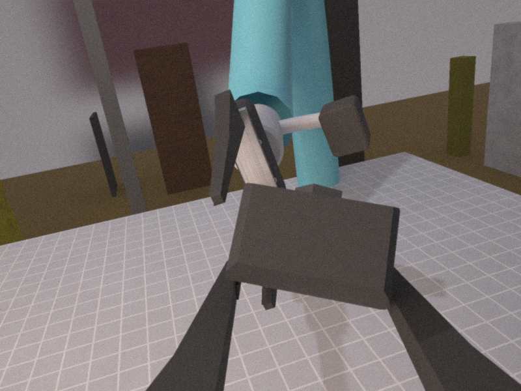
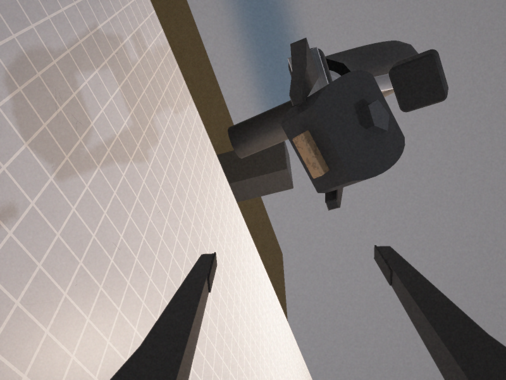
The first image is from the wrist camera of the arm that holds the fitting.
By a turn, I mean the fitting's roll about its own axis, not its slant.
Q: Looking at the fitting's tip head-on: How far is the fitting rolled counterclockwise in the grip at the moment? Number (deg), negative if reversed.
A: 13
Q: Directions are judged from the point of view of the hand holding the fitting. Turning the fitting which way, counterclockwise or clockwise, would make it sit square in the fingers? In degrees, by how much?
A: Counterclockwise, 13 degrees
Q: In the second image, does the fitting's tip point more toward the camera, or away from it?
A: Toward
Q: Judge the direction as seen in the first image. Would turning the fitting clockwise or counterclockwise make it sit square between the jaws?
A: Counterclockwise
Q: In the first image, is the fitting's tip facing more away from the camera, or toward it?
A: Away
